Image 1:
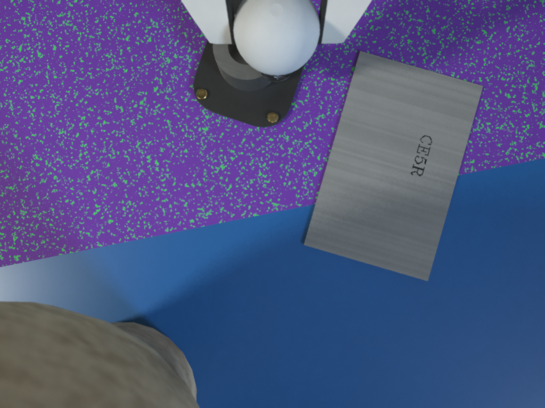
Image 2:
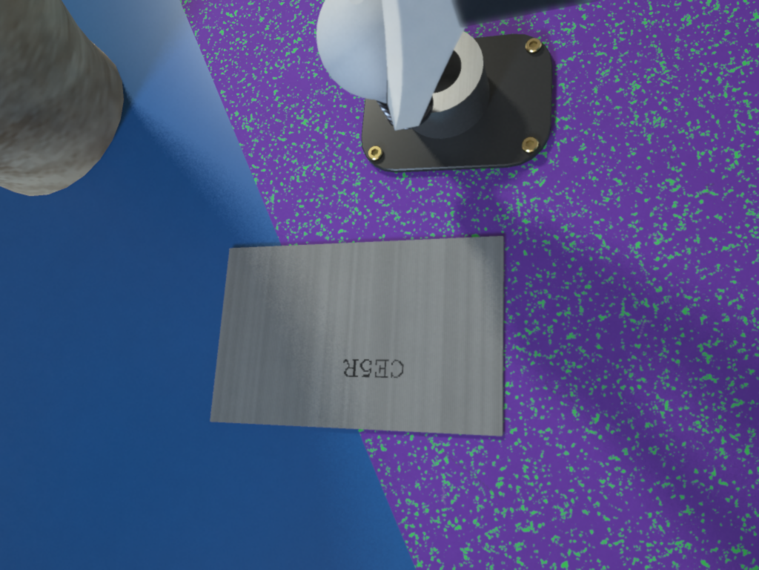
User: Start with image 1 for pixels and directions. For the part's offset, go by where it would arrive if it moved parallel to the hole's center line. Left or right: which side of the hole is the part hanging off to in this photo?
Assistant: right

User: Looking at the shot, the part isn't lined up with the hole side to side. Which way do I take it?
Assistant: Left

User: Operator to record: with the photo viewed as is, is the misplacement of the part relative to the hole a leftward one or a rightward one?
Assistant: Rightward

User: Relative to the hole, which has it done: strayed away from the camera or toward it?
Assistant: toward

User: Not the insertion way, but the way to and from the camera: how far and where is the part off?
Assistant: 10.3 mm too close to the camera

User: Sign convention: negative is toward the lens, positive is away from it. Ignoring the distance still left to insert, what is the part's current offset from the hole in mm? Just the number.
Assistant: -10.3
